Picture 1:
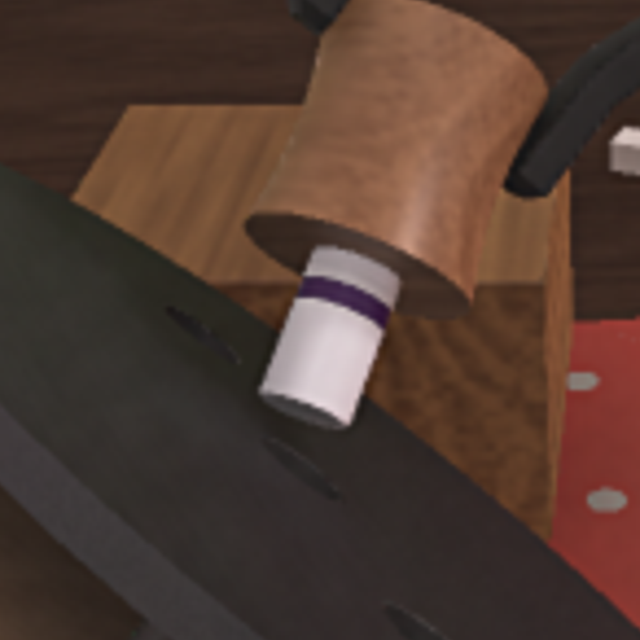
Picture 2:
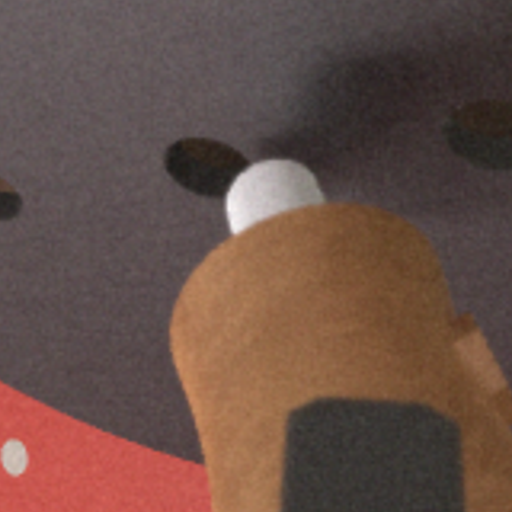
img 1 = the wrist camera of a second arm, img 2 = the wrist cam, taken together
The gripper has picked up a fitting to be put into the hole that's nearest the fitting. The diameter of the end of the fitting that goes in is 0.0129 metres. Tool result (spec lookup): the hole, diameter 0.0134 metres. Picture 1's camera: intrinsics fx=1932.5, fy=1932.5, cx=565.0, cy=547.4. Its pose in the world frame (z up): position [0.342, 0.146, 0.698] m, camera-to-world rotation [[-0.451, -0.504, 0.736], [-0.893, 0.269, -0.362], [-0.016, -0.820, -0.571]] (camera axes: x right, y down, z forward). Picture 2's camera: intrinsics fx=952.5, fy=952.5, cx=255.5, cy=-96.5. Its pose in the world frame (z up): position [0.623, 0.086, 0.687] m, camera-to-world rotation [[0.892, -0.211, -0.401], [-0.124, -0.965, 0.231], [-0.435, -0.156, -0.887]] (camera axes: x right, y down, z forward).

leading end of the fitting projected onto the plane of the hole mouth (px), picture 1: (283, 437)
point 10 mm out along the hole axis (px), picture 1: (348, 410)
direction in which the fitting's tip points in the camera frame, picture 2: [-0.20, -0.38, 0.90]
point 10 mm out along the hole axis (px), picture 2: (190, 227)
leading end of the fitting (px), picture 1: (303, 411)
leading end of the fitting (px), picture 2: (272, 195)
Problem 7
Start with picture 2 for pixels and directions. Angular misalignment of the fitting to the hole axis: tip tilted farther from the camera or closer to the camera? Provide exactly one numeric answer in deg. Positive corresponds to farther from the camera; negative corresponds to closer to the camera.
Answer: 19
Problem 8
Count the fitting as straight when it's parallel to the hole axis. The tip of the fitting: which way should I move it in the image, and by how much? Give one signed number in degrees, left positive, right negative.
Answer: -20°
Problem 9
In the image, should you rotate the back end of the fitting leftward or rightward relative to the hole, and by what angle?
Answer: Leftward, 20°
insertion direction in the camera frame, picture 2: [0.21, -0.58, 0.78]
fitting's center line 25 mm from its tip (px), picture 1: (365, 246)
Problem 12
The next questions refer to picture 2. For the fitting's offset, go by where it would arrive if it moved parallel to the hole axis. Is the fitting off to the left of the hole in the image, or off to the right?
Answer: It's off to the right.
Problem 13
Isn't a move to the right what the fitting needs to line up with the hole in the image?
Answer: No
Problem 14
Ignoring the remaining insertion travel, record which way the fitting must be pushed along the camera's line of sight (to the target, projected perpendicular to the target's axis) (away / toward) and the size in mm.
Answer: Away, 5 mm
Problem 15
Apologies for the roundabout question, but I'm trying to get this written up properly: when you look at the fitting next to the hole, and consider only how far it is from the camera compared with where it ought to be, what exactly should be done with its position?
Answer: Move it farther from the camera
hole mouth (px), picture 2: (208, 169)
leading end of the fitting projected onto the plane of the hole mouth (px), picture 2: (278, 169)
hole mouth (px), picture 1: (302, 468)
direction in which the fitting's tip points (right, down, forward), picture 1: [-0.32, 0.93, -0.18]
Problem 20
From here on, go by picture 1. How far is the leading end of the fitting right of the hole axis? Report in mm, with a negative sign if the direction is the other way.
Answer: -5
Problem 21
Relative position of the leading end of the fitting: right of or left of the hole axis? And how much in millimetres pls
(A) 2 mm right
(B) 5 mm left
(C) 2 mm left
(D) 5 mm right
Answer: B
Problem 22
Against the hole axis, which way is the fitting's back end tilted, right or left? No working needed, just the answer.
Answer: left
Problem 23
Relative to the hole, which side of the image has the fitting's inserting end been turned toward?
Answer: Right
